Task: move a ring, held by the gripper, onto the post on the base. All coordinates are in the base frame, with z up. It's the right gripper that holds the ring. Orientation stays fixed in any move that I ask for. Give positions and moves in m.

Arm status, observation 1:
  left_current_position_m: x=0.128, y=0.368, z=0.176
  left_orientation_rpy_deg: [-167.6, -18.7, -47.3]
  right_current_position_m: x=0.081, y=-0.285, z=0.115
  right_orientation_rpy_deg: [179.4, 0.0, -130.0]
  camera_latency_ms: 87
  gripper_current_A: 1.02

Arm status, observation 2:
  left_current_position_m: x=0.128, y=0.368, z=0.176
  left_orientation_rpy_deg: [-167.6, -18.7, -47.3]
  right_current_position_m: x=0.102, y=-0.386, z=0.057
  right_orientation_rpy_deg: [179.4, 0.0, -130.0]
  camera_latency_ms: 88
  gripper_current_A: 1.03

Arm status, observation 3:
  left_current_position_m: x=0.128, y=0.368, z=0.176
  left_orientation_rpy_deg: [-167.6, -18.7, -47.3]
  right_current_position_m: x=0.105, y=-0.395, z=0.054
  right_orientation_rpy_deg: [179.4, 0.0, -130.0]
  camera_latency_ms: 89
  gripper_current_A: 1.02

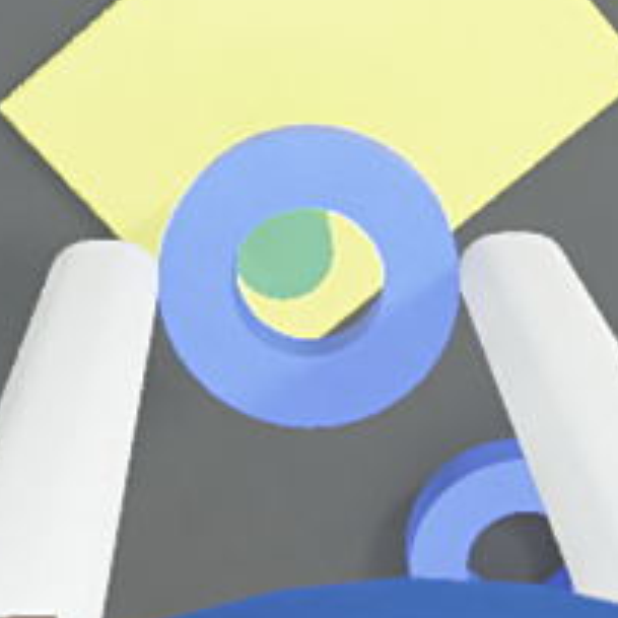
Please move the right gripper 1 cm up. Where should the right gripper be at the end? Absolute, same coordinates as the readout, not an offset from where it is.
x=0.105, y=-0.395, z=0.064
